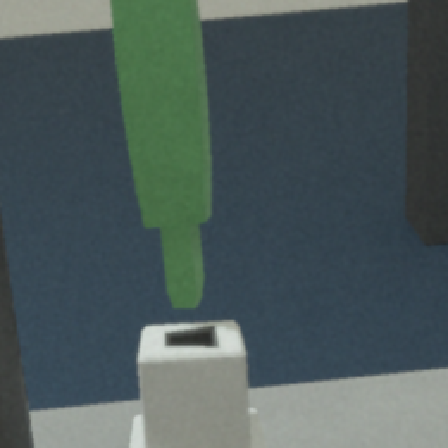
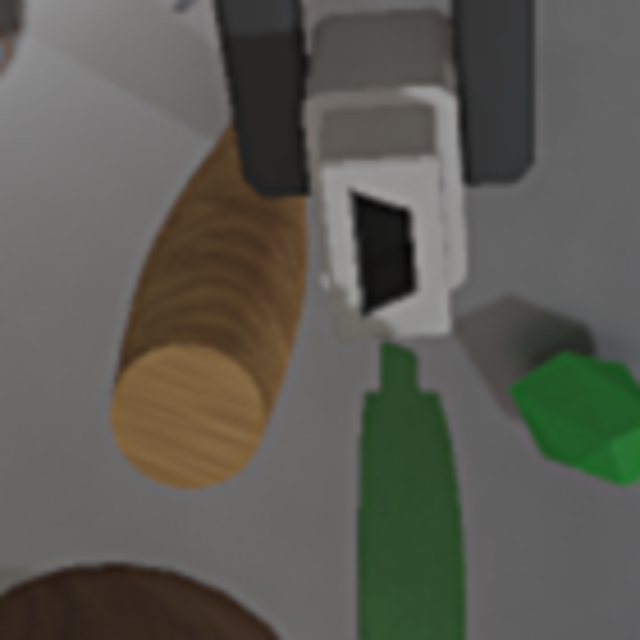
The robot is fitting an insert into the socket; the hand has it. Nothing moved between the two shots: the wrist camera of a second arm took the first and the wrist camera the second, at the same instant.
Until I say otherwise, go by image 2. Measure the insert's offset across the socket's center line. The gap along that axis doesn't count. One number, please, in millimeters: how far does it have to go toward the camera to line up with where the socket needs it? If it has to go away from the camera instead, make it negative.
+10.9 mm
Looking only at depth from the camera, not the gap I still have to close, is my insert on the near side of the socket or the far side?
It's on the far side.
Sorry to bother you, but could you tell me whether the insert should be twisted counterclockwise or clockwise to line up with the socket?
Counterclockwise
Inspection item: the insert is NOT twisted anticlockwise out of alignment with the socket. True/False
True
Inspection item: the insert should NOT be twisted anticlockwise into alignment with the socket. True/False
False
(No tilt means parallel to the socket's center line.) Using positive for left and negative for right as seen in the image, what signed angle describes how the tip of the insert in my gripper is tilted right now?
3°
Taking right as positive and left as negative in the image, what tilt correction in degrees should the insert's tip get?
3°
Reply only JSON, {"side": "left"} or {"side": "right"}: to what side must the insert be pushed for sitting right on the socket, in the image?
{"side": "left"}
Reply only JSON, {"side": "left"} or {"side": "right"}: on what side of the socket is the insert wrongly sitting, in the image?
{"side": "right"}
